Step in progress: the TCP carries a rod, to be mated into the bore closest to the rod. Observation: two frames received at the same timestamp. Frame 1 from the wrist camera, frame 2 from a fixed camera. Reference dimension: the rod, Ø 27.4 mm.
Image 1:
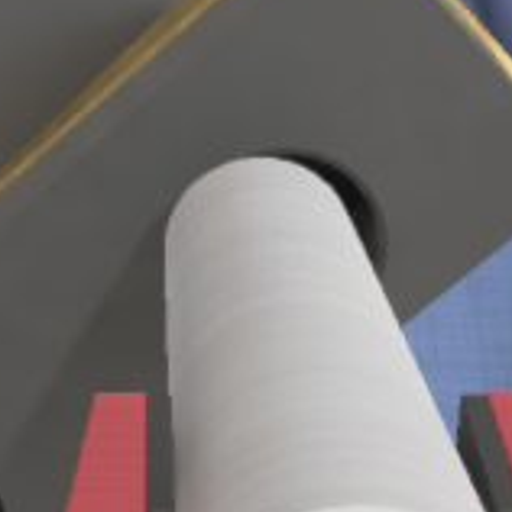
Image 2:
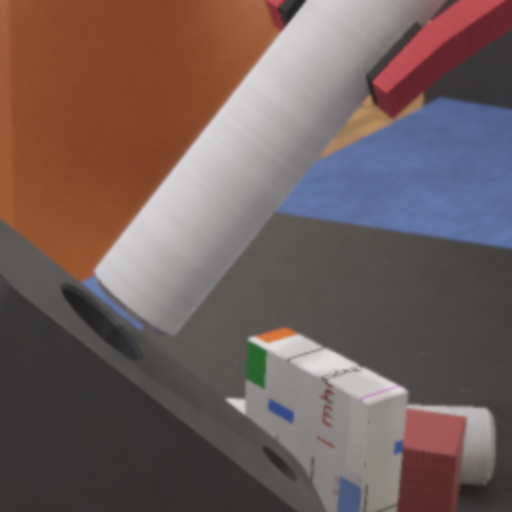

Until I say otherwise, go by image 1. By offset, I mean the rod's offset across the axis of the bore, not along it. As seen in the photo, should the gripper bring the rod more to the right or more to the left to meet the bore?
It should bring it more to the right.

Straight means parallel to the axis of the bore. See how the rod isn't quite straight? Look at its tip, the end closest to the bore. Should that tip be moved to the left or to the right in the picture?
Right

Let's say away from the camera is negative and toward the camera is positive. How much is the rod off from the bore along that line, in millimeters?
+2.4 mm

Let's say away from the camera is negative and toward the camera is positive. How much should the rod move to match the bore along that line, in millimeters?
-2.4 mm

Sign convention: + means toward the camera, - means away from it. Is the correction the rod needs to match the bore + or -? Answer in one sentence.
The correction is -.
